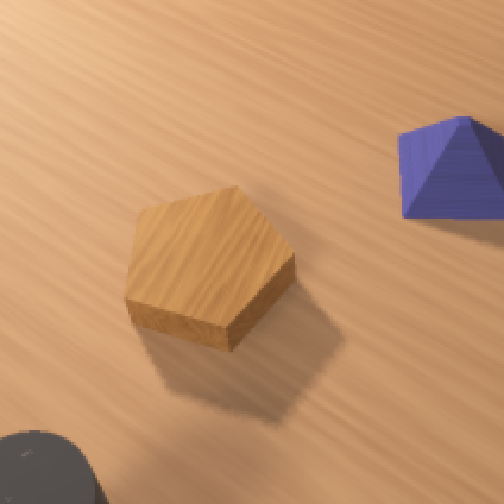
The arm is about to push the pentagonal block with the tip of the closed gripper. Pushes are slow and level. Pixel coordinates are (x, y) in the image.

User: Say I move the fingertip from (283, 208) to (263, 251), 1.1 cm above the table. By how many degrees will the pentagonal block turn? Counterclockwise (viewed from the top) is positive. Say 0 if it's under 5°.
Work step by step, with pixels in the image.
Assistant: In the image, it goes mostly down.
The center of mass is at (206, 265).
The push's line passes right of the center of mass.
Pushing down, right of the center of mass, turns it clockwise.
Answer: -18
